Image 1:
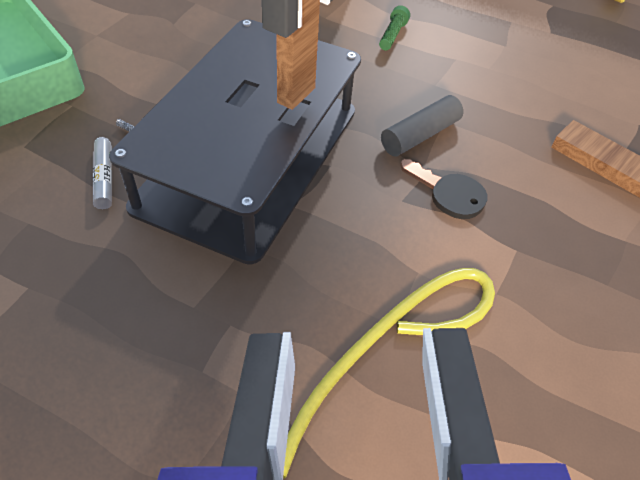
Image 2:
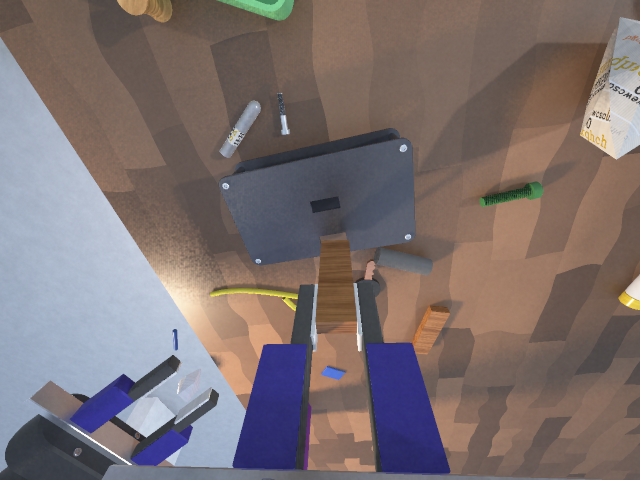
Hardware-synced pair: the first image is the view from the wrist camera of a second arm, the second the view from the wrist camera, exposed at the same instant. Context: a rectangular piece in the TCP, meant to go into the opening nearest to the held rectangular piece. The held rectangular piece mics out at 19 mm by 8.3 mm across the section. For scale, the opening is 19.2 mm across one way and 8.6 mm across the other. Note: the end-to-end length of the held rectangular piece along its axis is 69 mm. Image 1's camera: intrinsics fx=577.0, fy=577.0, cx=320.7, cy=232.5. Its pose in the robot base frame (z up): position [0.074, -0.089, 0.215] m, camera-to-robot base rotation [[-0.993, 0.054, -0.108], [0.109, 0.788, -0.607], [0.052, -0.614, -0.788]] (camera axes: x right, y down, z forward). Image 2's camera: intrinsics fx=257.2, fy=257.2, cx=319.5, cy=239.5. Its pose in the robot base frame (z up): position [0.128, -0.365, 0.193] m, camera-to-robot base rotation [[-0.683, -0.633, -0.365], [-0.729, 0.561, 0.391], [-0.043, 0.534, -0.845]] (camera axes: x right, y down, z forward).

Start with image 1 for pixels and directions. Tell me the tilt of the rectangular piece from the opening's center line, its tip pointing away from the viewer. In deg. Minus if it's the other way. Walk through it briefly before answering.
If it were straight, the rectangular piece would be seen about 51° from end-on
It's seen about 51° from end-on
Its tail end leans 51 - 51 = 0°
Answer: 0
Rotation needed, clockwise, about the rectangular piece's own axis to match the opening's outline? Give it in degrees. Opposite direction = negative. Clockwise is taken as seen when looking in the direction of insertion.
-8
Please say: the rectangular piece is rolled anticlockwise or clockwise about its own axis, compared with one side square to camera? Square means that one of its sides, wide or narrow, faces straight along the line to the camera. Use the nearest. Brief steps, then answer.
Across its tip, its midline runs from (289,92) to (304,98)
Square to the camera, that would run from (287,95) to (305,95)
So it's rolled about 33° clockwise
Answer: Clockwise
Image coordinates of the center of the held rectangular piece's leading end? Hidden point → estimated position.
(296,95)
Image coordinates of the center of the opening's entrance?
(294,110)
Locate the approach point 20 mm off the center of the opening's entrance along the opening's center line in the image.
(295,75)
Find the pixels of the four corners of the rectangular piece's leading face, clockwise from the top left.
(277,102), (300,81), (315,88), (292,109)
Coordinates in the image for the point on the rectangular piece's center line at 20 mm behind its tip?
(297,58)
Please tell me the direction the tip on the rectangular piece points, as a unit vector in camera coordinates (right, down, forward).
[-0.05, 0.61, 0.79]
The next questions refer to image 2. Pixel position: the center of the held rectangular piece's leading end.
(335,245)
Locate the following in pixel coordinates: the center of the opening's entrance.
(333,239)
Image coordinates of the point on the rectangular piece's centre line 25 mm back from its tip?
(335,267)
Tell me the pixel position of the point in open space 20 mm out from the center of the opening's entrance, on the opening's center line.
(333,255)
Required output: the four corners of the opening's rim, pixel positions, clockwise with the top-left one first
(318,236), (345,232), (347,242), (321,246)
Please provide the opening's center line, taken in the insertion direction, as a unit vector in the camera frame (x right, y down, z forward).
[0.04, -0.53, 0.84]
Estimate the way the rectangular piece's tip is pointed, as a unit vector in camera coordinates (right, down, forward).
[0.04, -0.53, 0.84]
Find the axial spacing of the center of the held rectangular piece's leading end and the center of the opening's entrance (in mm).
8.0
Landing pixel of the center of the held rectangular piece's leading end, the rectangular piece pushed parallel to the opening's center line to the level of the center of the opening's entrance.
(335,239)
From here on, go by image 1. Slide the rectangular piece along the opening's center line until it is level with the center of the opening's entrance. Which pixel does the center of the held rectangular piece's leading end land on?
(296,109)
